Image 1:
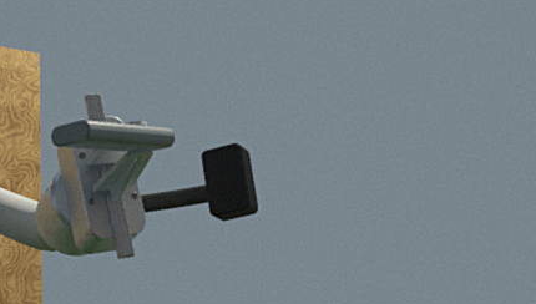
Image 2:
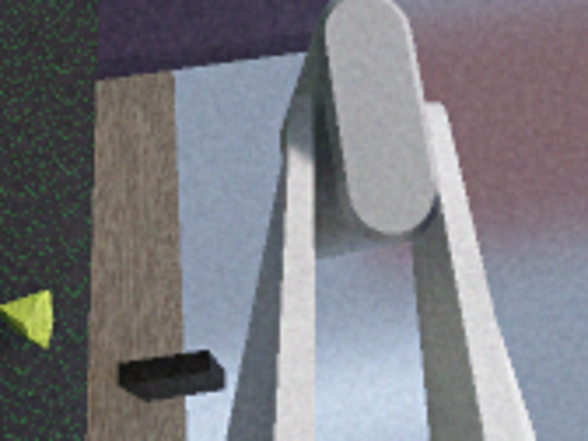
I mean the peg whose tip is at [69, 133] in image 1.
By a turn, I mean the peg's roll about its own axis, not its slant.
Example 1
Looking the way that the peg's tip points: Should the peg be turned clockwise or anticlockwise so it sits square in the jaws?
Clockwise
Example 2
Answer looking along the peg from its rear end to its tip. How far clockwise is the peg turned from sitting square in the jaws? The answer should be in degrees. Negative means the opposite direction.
-10
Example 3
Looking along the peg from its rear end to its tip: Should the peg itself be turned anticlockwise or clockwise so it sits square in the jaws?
Clockwise
